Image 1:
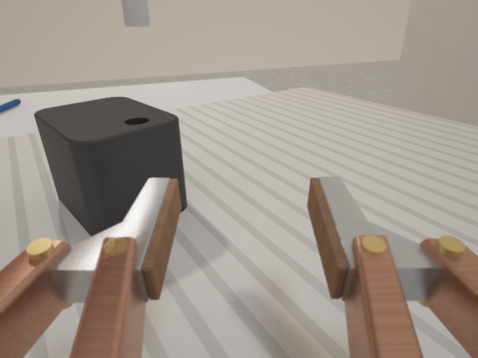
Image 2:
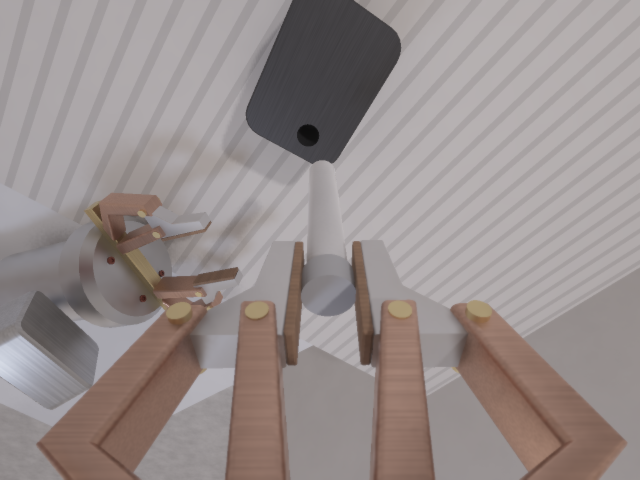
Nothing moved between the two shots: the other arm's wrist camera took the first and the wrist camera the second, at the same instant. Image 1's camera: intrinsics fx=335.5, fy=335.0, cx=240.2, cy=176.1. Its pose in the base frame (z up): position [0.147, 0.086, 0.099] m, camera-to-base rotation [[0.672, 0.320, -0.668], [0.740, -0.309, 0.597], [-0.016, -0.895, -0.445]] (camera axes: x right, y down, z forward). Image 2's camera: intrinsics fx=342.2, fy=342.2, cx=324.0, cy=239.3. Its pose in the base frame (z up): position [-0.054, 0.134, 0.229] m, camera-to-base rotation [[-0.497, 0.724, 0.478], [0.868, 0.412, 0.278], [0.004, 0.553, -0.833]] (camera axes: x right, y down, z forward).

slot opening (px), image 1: [136, 121]
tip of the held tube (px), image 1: [137, 26]
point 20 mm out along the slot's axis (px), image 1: [130, 78]
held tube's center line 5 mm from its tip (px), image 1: [136, 13]
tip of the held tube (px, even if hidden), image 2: [322, 172]
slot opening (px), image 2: [308, 135]
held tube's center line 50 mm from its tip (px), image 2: [325, 236]
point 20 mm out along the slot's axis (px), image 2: [306, 148]
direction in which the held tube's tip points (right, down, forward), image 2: [-0.03, -0.55, 0.83]
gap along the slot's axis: 41.6 mm
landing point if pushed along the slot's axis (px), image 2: [322, 141]
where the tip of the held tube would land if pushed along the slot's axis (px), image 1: [150, 117]
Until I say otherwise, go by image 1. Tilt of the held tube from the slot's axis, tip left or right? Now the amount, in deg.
left, 1 degree
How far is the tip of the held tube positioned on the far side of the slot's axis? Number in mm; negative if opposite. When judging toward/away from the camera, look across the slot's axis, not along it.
4.4
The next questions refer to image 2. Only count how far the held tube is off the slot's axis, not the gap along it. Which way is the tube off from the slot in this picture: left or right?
right
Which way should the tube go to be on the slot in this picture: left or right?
left
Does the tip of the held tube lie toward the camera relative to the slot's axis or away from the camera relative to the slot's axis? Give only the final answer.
away
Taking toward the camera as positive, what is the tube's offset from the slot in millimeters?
-2.4 mm
